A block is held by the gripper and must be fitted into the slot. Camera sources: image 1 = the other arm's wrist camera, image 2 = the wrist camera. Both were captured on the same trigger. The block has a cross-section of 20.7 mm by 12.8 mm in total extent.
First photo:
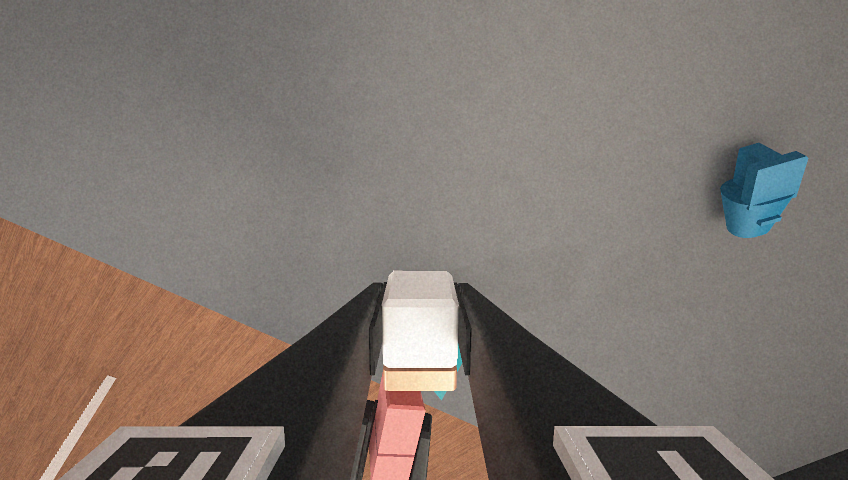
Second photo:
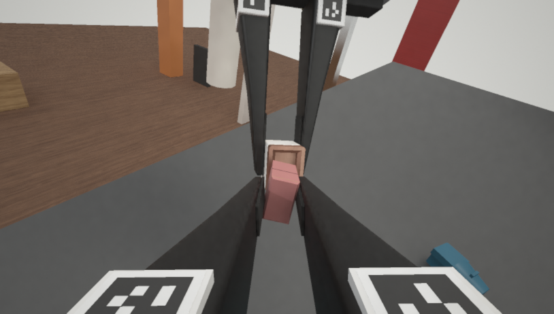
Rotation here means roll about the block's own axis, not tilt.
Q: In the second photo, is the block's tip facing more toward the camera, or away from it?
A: Away

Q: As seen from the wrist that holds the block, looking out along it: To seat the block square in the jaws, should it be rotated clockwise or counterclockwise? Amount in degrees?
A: Counterclockwise, 14 degrees
